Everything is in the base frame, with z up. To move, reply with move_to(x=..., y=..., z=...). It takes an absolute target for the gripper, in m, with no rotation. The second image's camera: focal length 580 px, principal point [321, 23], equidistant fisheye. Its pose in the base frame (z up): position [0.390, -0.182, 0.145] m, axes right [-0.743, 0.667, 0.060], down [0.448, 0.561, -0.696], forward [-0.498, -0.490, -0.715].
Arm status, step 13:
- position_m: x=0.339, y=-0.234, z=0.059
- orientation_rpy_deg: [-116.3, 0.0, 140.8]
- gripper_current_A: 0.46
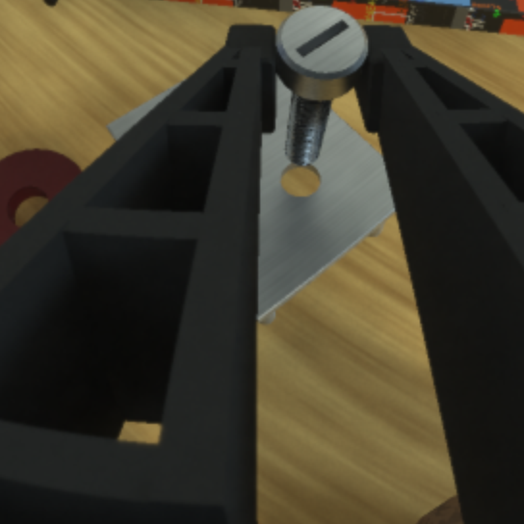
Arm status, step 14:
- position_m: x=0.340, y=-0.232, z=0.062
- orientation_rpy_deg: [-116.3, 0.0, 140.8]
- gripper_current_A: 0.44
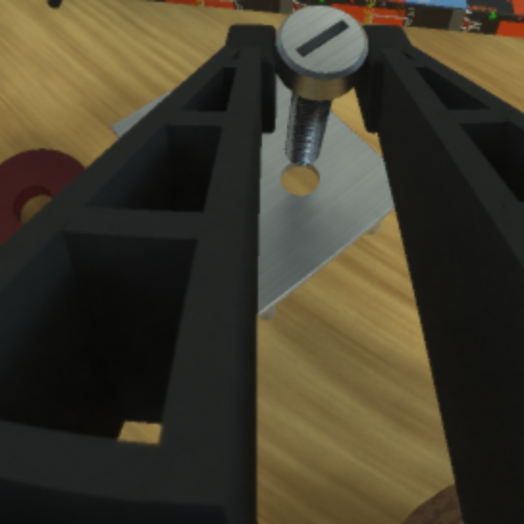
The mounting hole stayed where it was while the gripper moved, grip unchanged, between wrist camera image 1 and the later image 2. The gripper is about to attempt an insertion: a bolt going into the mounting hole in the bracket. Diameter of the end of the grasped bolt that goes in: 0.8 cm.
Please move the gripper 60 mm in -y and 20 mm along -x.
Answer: move_to(x=0.320, y=-0.292, z=0.062)

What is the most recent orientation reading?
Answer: [-116.3, 0.0, 140.8]
